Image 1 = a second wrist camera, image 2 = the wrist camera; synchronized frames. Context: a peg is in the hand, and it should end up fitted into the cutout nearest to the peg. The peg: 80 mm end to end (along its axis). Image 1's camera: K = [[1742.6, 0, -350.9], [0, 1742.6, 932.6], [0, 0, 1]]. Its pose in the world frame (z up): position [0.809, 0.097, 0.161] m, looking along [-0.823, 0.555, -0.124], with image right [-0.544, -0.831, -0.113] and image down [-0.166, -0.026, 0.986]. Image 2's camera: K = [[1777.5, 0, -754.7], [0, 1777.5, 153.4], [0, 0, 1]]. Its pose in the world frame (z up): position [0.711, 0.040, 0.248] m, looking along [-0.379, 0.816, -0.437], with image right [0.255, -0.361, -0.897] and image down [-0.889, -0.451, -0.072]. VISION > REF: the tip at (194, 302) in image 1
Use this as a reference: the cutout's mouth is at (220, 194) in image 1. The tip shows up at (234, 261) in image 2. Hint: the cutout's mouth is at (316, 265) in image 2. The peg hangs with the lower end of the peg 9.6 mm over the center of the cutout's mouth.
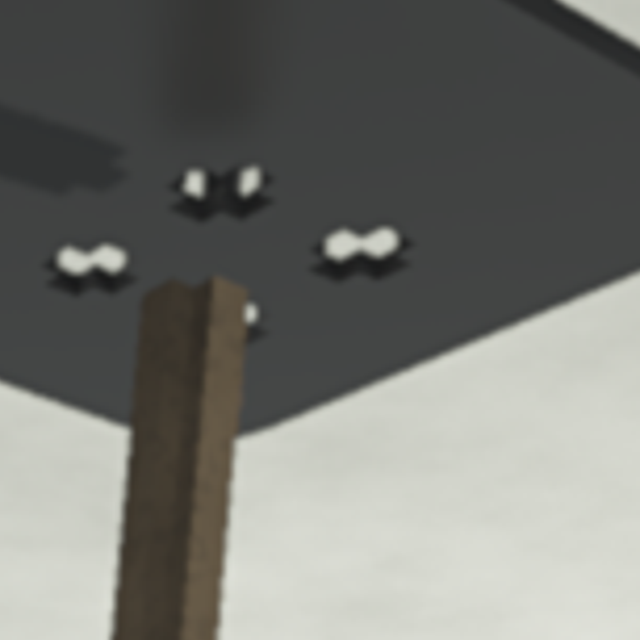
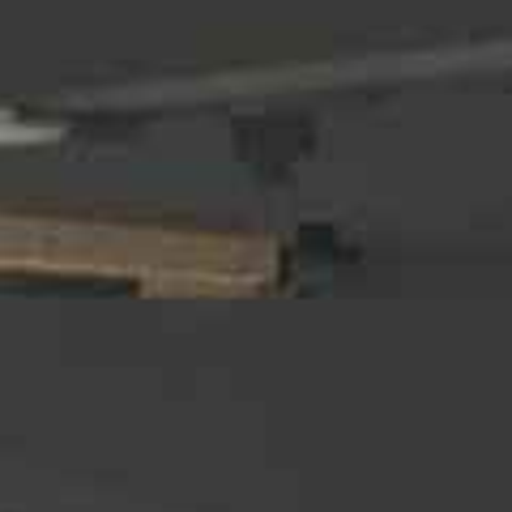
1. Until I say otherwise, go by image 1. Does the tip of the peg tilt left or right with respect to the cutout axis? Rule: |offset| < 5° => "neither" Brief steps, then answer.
Tip at (194, 302)
30 mm back along its center line: (166, 612)
If it were straight, that would be at (170, 613)
The difference has a component of 3.5 px left
At about 11.47 px/mm, that's 3.5 / 11.47 = 0.3 mm
Its back end leans asin(0.3 / 30) = 1° that way, so its tip points right
=> neither
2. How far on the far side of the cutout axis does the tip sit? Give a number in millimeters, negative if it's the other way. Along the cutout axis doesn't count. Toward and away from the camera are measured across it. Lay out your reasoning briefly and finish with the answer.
Image 1: tip at (194, 302), cutout at (220, 194)
Image 2: tip at (234, 261), cutout at (316, 265)
Let g be the gap along the axis, d the offset away from image 1's camera, and s the offset to the right in image 1
s ≈ -1.5 mm
In image 1 it looks 9.2 mm out along the axis: 0.86 g + 0.51 d = 9.2
In image 2 it looks 0.2 mm across the axis (down is positive): 0.72 d + 0.69 s = 0.2
Solving: g = 9.7 mm, d = 1.7 mm
=> +1.7
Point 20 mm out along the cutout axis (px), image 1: (204, 399)
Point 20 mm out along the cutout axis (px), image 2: (188, 256)
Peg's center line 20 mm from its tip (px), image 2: (99, 250)
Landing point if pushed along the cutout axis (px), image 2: (294, 265)
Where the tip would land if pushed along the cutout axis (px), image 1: (202, 205)
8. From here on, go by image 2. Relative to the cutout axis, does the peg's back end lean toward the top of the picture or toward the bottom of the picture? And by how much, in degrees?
Up, 1°
